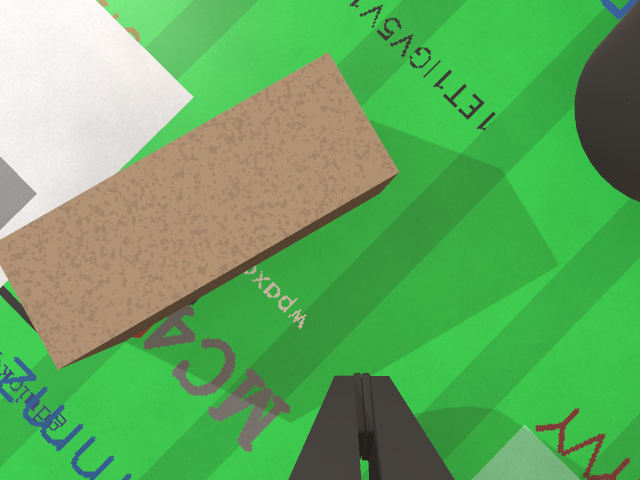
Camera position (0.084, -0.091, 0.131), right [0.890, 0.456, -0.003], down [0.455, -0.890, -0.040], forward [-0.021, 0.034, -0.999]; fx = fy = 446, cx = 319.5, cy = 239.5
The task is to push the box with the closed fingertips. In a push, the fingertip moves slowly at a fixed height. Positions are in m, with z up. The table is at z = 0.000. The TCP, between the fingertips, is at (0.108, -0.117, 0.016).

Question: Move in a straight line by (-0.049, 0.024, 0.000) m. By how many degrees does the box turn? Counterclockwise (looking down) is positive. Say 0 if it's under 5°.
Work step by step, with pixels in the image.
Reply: The push goes from (359, 389) to (232, 219).
In the image, it goes mostly up.
The center of mass is at (212, 215).
The push's line passes right of the center of mass.
Pushing up, right of the center of mass, turns it counterclockwise.
Answer: 6
